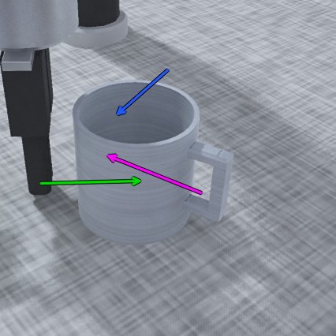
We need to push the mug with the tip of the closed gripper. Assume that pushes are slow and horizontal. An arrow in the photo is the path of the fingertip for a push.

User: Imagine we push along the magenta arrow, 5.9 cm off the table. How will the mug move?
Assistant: It slides, and turns clockwise by about 40° (seen from above).

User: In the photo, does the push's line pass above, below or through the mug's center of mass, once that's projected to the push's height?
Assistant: Below it

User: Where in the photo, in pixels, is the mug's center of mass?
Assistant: (142, 171)

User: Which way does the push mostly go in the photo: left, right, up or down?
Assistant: left
